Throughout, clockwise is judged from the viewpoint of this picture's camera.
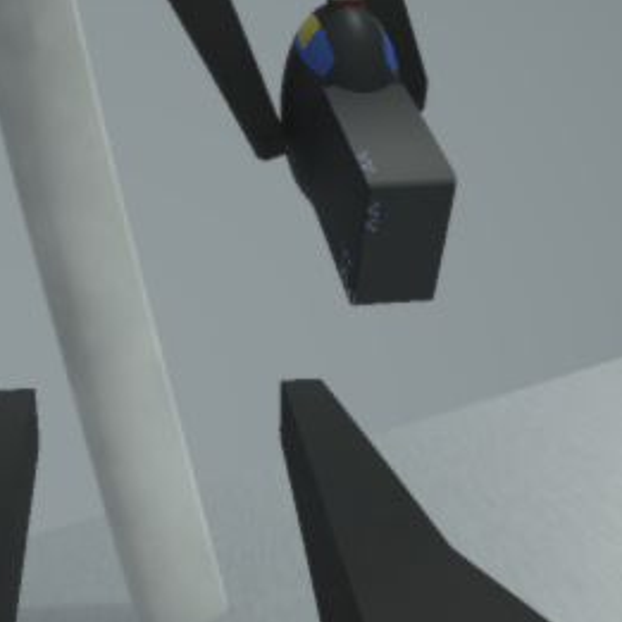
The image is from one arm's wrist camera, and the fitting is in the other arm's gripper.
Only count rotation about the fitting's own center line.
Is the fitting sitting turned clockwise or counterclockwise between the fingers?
clockwise
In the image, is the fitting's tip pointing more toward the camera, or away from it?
toward
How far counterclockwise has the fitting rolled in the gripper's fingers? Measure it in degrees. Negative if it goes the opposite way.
-16
